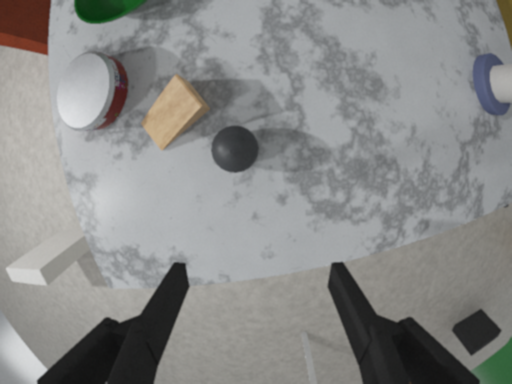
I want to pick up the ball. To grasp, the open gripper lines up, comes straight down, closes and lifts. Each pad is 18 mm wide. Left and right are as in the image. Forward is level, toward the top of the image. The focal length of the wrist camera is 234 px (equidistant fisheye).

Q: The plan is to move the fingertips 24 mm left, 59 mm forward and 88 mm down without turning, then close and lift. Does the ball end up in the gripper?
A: Yes

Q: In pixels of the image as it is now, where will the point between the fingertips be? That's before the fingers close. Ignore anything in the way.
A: (230, 156)

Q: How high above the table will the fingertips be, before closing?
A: 26 mm
